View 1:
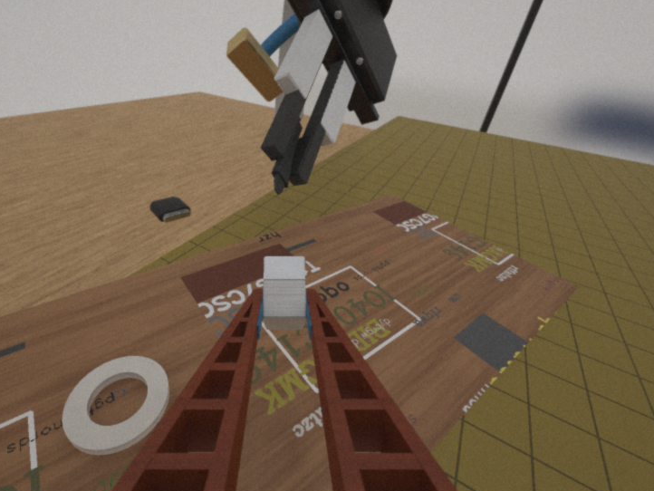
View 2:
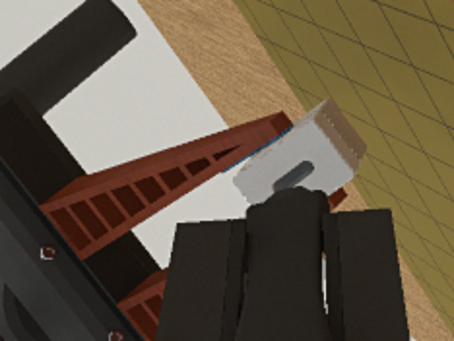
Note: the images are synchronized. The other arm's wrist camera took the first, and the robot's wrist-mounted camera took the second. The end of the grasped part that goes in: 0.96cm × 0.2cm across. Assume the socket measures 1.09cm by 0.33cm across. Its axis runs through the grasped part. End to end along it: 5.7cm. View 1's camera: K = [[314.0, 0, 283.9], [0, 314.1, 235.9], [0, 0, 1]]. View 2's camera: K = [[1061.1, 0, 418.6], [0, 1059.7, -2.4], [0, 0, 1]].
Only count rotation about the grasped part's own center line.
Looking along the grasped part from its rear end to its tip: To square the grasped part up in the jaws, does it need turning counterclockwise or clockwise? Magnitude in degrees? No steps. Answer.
Clockwise, 10°
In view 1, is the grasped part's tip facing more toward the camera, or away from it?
Toward
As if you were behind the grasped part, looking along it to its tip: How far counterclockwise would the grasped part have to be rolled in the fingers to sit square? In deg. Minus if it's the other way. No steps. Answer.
-10
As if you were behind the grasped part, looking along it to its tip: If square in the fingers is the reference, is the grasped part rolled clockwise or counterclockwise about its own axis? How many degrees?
Counterclockwise, 10°
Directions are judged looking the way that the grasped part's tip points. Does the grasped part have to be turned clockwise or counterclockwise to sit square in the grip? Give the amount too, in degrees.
Clockwise, 10°
